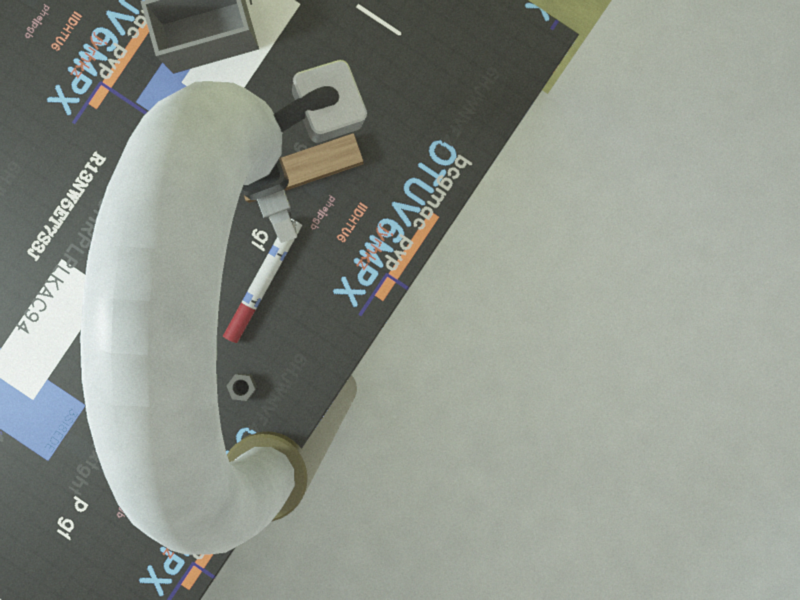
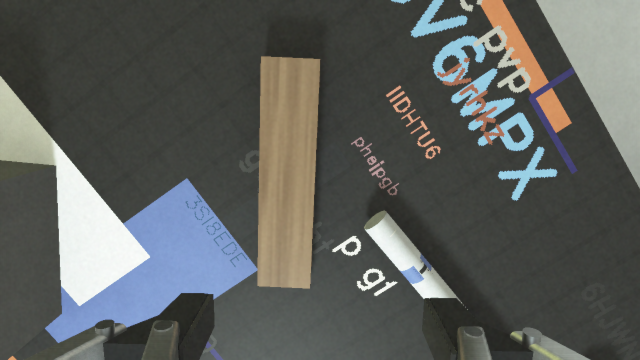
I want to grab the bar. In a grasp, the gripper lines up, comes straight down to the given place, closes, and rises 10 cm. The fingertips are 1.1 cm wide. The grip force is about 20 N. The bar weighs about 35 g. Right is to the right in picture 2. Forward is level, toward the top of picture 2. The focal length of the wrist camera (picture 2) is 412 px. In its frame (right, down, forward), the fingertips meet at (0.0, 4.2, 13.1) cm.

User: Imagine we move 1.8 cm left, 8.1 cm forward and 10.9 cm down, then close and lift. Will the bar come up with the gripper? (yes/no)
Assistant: yes
